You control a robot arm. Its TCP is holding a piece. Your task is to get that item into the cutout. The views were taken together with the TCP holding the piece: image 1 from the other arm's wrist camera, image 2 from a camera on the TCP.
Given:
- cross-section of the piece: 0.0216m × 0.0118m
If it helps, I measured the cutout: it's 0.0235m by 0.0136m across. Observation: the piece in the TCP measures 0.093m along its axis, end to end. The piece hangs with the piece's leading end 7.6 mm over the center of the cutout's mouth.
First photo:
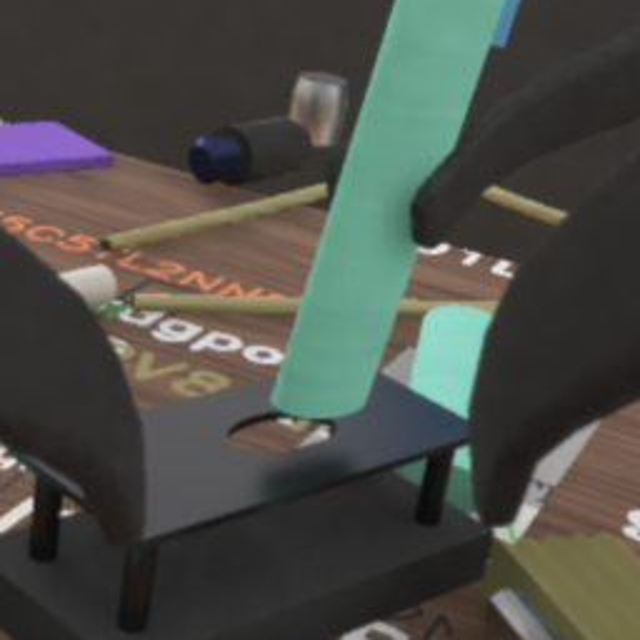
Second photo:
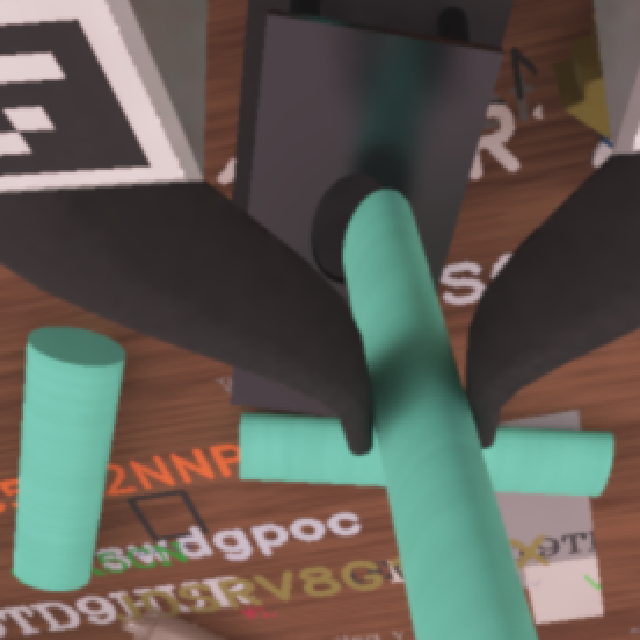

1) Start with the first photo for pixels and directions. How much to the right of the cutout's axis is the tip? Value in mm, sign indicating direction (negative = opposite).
5.4

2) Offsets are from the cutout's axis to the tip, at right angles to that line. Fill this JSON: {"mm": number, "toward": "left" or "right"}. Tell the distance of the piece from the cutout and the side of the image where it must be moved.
{"mm": 5.4, "toward": "left"}

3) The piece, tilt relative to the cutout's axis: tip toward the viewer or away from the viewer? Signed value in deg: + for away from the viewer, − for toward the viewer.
2

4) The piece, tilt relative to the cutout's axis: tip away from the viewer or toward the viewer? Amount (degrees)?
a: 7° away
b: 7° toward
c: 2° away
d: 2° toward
c

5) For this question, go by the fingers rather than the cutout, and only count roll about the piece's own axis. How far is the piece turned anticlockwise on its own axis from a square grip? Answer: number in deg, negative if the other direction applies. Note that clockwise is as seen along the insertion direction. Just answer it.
-12

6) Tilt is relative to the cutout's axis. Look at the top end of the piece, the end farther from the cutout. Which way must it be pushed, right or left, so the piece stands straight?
Left

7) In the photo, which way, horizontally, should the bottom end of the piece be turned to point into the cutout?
Right
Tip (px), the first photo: [319, 398]
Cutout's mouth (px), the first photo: [282, 430]
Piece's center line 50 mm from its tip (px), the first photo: [407, 132]
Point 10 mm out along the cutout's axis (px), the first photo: [291, 379]
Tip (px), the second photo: [378, 245]
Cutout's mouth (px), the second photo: [350, 231]
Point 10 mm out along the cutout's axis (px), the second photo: [349, 266]
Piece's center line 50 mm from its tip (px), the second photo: [431, 465]
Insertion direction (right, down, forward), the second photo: [-0.01, -0.72, 0.70]
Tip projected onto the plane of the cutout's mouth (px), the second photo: [378, 219]
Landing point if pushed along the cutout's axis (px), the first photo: [312, 436]

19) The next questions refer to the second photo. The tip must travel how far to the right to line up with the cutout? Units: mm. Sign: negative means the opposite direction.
-4.8

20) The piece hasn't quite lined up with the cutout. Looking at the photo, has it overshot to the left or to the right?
It has overshot to the right.
